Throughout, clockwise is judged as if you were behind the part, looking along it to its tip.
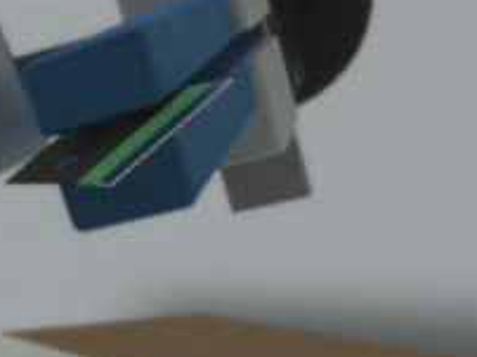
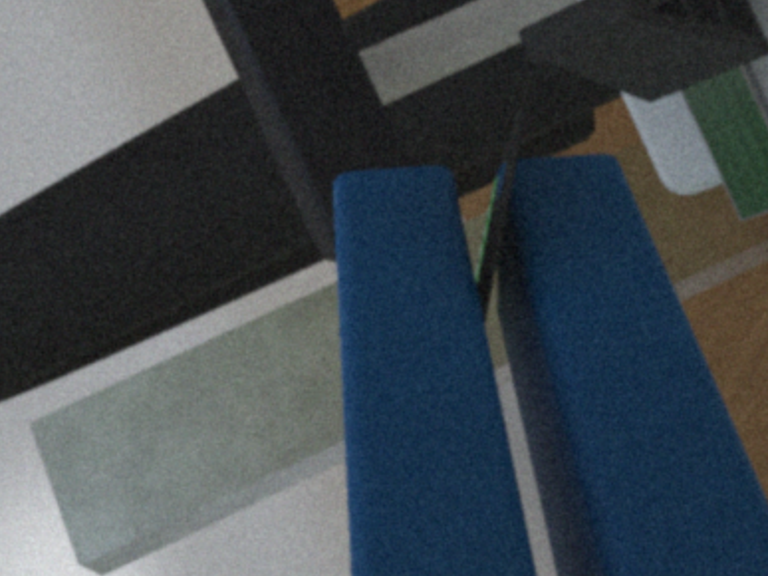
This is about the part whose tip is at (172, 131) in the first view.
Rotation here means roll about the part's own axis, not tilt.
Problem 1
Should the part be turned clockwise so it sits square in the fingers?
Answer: No
